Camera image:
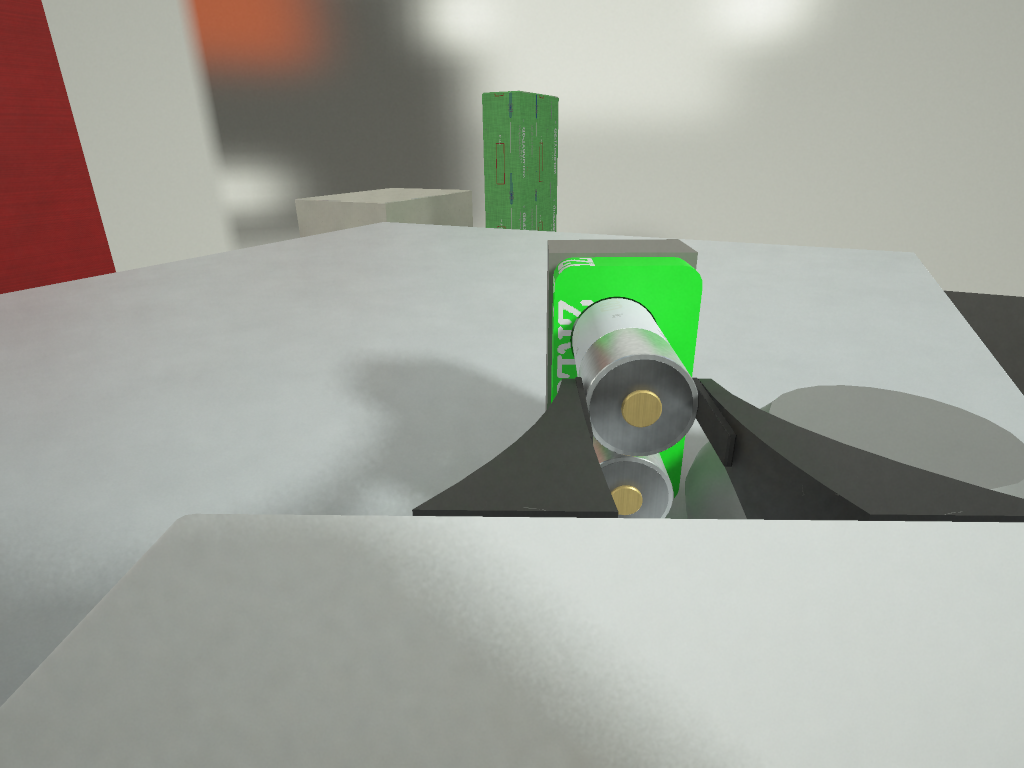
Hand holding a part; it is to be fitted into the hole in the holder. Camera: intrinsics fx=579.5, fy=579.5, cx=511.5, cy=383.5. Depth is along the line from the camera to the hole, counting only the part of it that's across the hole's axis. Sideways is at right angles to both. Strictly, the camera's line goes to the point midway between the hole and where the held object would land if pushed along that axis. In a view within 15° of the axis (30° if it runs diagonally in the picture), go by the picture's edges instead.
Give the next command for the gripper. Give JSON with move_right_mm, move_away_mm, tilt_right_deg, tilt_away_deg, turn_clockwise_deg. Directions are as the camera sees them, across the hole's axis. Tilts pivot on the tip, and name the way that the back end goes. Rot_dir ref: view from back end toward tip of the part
{"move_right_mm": -0.1, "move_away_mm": 0.2, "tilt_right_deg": 0, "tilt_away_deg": 0, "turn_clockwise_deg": 0}
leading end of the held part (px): [614, 339]
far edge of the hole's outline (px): [629, 377]
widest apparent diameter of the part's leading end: 86 px
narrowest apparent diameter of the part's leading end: 79 px
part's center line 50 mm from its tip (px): [641, 407]
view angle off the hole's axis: 20 degrees
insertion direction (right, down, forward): [0.04, -0.39, 0.92]
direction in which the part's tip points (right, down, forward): [0.04, -0.38, 0.92]
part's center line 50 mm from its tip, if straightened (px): [642, 408]
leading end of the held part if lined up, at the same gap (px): [614, 340]
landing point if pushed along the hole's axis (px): [614, 339]
